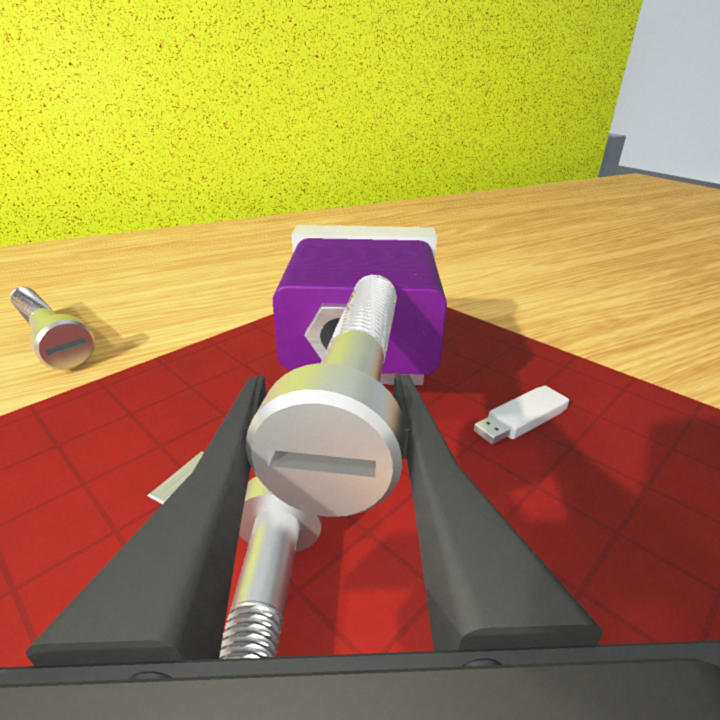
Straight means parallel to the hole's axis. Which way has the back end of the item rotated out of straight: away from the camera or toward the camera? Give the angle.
Toward the camera, 3°

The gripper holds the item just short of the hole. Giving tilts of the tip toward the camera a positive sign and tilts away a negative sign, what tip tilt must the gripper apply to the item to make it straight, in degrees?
+3°

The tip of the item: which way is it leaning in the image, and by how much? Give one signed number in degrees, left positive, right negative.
-6°

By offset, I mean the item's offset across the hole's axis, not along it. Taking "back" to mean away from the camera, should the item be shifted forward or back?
back

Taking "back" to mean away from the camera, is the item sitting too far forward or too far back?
too far forward

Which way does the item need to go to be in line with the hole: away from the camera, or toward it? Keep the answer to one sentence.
It needs to go away from the camera.

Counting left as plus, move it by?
11.0 mm
